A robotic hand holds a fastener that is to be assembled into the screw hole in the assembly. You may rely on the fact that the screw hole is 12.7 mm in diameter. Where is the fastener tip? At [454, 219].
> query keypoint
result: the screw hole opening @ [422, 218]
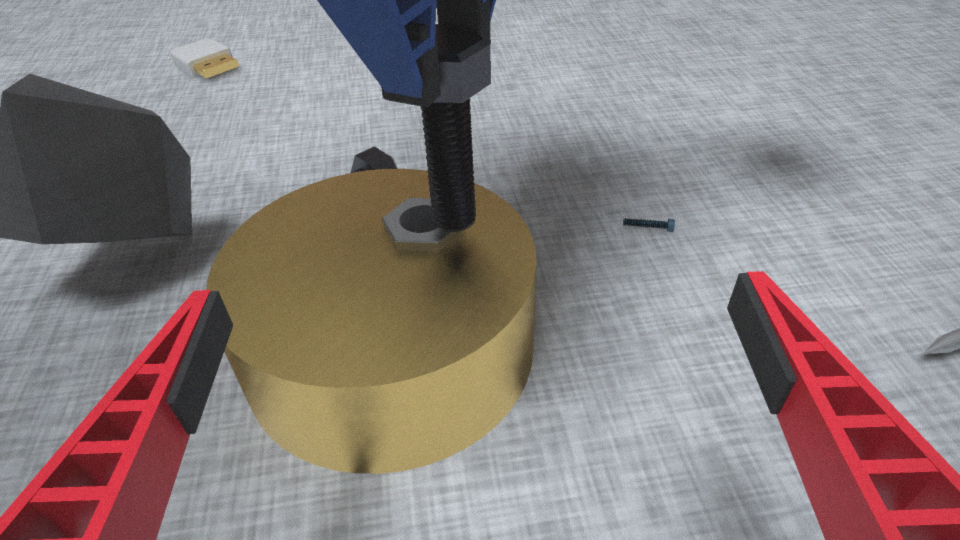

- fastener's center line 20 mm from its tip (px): [449, 155]
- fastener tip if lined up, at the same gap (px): [421, 210]

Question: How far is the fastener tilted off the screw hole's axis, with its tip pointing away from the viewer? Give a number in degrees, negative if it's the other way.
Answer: 0
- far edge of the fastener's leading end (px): [452, 206]

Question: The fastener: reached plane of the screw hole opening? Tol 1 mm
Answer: no
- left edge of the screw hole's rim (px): [399, 220]

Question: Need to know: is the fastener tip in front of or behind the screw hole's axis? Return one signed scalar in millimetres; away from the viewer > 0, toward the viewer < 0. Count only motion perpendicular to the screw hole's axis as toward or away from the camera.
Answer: -5.2

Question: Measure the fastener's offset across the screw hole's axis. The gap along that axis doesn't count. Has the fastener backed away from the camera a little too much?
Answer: No
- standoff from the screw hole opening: 2.6 mm
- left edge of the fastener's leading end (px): [433, 221]
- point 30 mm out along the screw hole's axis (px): [410, 120]

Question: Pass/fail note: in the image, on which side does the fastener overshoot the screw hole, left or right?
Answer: Right

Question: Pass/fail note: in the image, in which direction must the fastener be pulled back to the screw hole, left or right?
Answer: Left
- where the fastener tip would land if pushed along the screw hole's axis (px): [455, 227]
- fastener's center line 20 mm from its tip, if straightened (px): [449, 155]
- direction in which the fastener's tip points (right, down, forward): [0.03, 0.74, 0.68]
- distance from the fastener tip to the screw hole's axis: 10.2 mm
